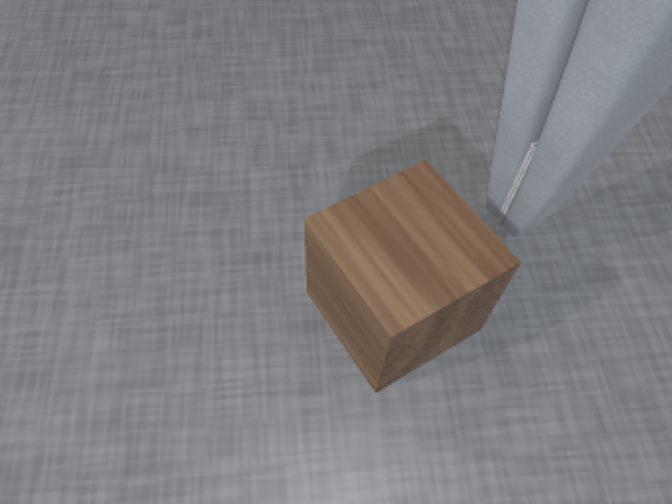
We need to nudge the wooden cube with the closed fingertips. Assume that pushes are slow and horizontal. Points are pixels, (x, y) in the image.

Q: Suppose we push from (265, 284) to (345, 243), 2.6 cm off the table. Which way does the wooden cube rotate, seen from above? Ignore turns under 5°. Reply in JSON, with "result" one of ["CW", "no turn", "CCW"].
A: {"result": "CW"}
